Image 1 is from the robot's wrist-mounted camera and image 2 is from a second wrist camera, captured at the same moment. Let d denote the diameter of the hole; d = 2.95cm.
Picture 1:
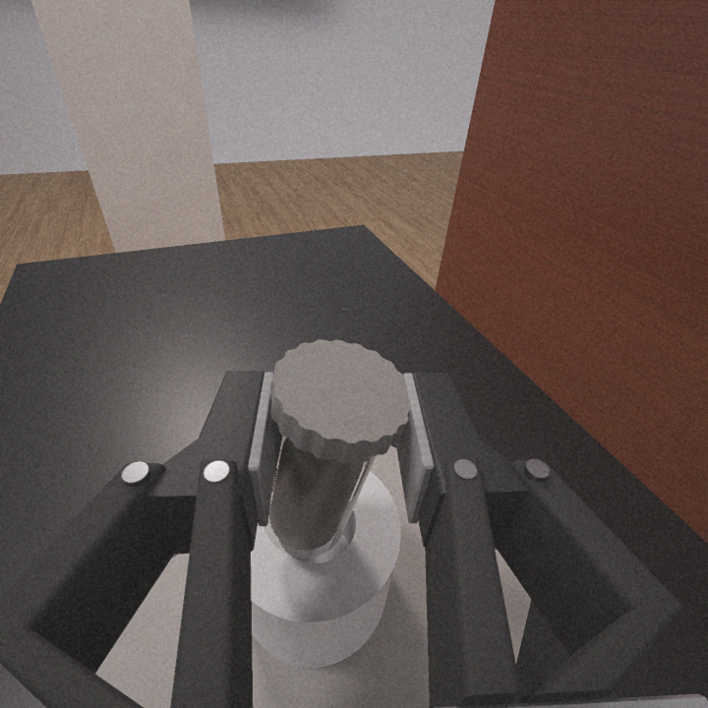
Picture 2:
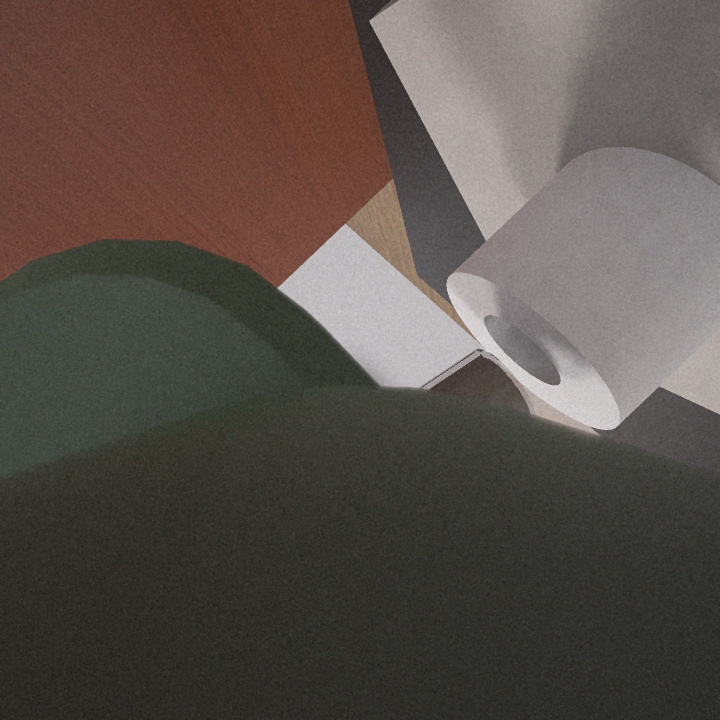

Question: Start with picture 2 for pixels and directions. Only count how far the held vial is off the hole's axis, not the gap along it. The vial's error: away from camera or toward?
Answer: Toward the camera.
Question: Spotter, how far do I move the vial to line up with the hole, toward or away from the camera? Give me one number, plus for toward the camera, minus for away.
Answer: -3 mm
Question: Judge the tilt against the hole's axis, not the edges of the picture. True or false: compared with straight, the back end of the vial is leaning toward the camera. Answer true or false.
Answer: true
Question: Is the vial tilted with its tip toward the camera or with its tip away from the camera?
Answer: It's tilted 3° with its tip away from the camera.
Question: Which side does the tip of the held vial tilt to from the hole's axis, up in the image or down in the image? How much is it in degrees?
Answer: Down, 10°
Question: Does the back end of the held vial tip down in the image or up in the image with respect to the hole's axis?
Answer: Up
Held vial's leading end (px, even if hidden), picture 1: [304, 517]
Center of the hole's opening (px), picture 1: [316, 522]
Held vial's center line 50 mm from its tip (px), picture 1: [332, 423]
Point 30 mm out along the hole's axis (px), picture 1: [316, 475]
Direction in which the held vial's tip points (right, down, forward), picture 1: [-0.23, 0.75, 0.62]
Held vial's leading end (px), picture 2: [507, 386]
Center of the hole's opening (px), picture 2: [520, 350]
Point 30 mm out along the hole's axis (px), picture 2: [448, 418]
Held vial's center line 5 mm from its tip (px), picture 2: [493, 396]
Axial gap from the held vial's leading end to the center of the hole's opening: 11 mm
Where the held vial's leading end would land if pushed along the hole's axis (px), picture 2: [535, 360]
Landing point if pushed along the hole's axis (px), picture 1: [304, 533]
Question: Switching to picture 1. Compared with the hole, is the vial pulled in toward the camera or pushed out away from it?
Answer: Pulled in
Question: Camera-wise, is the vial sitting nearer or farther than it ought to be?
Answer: nearer
